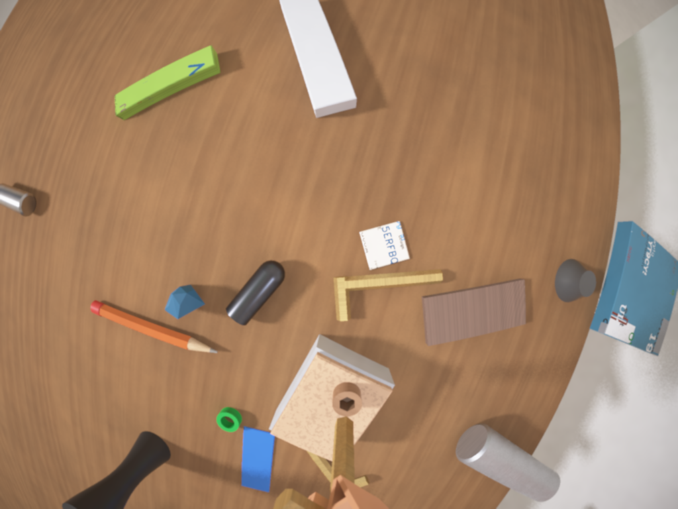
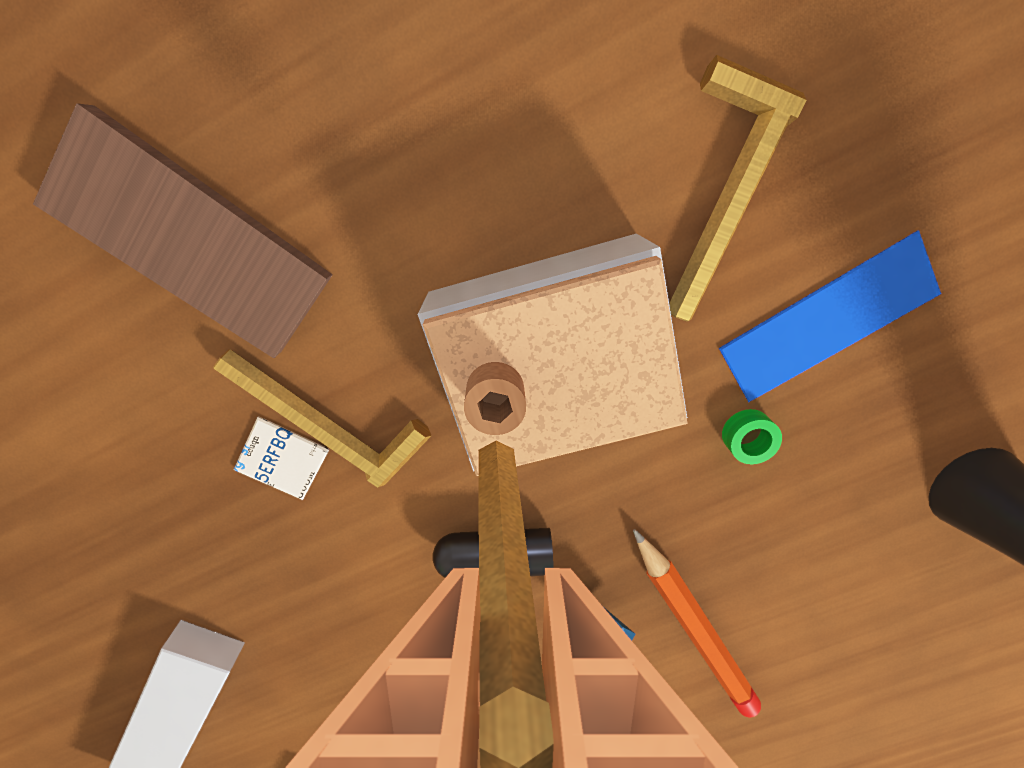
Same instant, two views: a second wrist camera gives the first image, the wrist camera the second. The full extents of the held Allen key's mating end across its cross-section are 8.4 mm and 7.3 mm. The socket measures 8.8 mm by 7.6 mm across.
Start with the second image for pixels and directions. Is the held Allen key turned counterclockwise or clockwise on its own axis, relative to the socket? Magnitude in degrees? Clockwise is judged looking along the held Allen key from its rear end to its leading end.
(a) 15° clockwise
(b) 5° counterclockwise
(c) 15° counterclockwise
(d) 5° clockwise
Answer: a
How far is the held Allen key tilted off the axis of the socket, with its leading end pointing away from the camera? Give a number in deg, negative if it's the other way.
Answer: 0
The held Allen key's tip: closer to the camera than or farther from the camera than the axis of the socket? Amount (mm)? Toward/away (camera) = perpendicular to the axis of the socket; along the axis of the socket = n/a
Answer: farther, 2.0 mm
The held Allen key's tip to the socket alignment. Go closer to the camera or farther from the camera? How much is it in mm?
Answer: closer, 2.0 mm
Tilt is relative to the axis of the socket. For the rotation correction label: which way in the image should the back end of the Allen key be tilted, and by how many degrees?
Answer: Left, 2°
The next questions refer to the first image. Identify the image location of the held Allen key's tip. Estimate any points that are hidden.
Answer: (344, 422)
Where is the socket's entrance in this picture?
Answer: (347, 404)
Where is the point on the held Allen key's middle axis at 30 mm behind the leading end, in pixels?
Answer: (342, 467)
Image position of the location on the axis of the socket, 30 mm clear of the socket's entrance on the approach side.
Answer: (348, 438)
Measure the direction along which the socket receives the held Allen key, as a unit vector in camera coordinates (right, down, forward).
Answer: [0.01, -0.04, 1.00]
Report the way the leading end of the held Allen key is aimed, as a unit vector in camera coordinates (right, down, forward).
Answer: [0.03, -0.07, 1.00]
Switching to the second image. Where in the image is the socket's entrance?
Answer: (495, 407)
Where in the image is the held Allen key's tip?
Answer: (496, 457)
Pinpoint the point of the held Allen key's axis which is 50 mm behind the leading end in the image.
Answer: (510, 668)
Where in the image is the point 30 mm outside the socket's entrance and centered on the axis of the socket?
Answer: (494, 477)
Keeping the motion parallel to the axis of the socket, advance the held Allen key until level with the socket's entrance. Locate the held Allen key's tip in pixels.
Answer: (496, 415)
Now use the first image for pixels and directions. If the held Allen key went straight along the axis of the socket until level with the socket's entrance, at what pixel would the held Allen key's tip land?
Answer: (343, 402)
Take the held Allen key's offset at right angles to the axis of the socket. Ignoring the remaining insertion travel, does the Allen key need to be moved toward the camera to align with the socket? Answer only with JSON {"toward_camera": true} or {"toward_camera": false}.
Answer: {"toward_camera": false}
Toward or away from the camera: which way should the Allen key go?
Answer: Away from the camera
